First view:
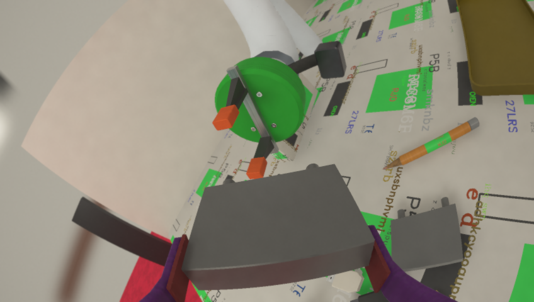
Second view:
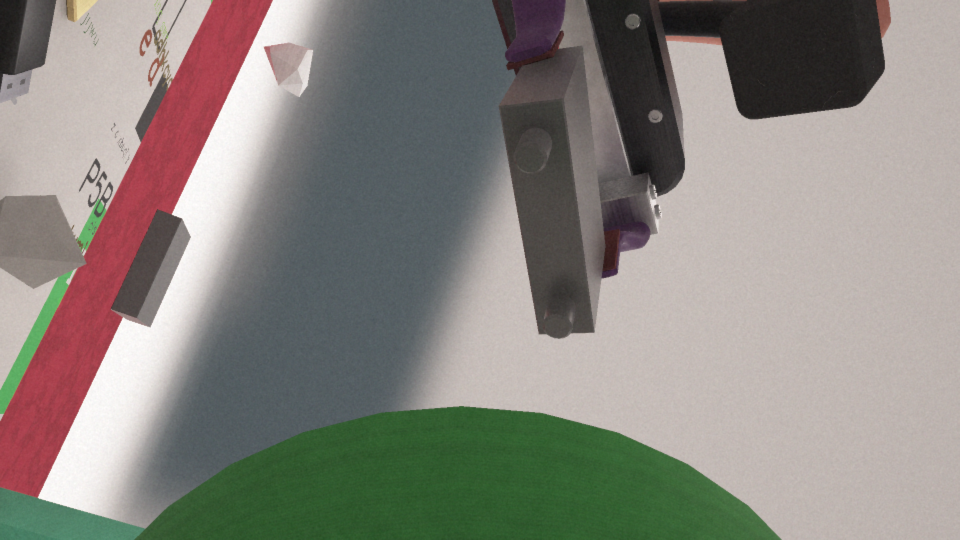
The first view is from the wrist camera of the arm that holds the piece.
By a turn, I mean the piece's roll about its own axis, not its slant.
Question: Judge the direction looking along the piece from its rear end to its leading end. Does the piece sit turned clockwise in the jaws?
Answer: No
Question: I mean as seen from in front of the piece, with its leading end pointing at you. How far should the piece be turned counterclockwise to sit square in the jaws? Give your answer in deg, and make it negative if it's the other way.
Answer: 9
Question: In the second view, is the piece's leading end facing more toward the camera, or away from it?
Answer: Toward
